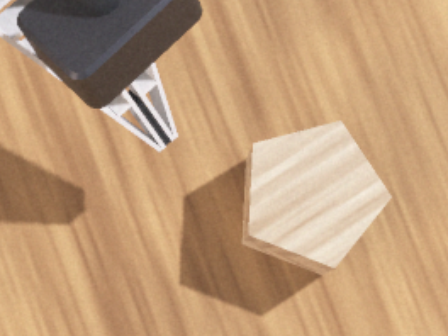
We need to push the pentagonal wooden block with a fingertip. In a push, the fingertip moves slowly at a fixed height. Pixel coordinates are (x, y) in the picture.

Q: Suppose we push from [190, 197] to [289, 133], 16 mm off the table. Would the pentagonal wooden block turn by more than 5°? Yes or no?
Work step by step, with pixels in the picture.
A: In the picture, it goes mostly right.
The center of mass is at [308, 198].
The push's line passes above the center of mass.
Pushing right, above the center of mass, turns it clockwise.
Answer: Yes
